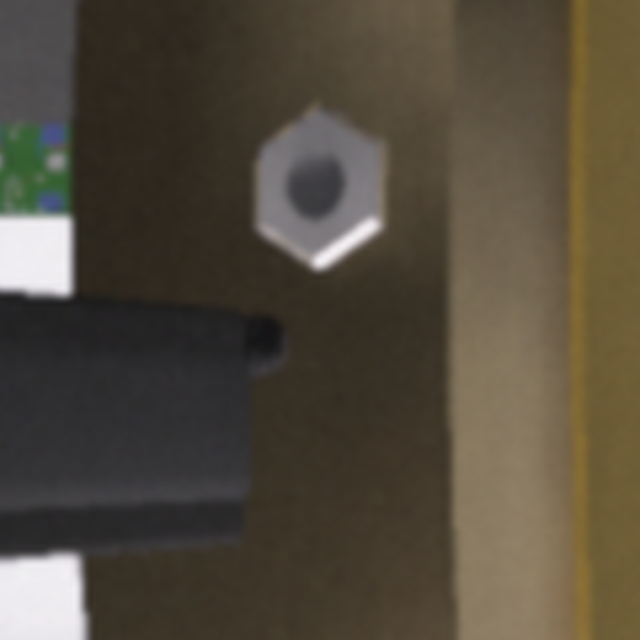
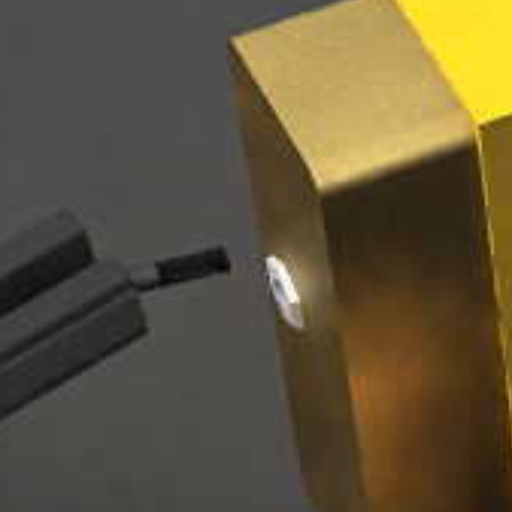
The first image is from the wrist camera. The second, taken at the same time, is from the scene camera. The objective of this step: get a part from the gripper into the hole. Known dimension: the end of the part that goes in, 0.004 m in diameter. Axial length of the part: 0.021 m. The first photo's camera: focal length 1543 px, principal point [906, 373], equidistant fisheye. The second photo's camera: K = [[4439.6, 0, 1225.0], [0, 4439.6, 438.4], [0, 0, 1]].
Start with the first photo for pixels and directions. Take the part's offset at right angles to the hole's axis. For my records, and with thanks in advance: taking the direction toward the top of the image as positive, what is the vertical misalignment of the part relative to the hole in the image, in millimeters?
-10.7 mm
